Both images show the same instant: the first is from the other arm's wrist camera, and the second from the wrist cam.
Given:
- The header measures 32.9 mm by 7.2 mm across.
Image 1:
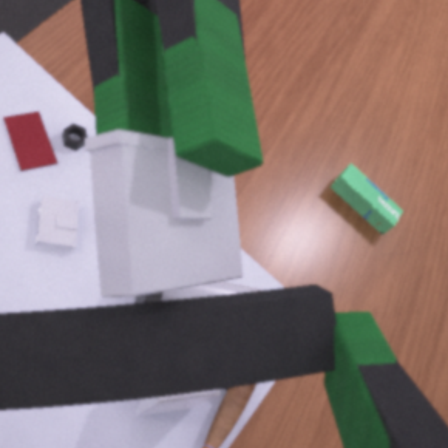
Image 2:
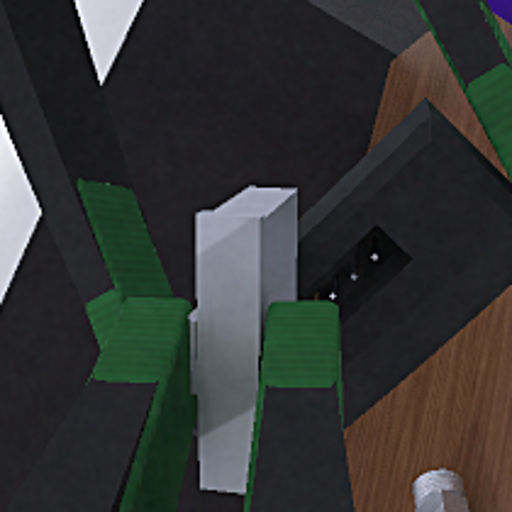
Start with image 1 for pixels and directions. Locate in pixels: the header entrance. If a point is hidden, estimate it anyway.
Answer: (168,302)
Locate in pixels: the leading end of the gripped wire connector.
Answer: (180,286)
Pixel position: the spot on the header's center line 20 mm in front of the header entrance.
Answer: (157,195)
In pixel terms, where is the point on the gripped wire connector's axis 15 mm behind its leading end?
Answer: (172,200)
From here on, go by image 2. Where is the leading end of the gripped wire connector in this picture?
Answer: (272,302)
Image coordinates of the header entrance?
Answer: (311,319)
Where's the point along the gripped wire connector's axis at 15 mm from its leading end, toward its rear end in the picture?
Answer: (247,335)
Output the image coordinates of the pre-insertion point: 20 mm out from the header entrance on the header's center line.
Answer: (300,383)
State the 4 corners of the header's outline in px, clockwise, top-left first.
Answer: (215,373), (376,224), (413,259), (251,404)
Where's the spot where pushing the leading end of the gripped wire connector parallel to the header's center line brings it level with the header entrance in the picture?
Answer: (274,296)
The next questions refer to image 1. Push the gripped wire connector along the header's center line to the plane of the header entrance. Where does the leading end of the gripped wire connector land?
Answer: (181,299)
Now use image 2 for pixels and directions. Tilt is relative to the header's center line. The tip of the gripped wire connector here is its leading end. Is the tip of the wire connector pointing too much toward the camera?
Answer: No
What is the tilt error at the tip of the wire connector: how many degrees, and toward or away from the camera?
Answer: 5° away from the camera
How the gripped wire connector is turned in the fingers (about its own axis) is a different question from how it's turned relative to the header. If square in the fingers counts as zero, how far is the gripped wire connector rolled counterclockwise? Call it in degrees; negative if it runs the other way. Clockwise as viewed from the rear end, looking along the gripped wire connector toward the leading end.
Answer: -1
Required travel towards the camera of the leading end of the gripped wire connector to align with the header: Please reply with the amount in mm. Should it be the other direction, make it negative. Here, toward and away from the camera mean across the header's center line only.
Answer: -2.1
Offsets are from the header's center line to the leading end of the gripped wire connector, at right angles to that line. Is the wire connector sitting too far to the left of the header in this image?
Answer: Yes
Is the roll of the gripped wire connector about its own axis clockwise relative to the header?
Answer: No
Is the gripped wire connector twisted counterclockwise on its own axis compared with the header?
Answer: Yes
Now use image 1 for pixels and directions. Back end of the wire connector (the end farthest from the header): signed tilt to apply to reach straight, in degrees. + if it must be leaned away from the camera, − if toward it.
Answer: 8°
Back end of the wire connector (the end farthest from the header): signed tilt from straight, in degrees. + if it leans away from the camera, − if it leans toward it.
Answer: -8°
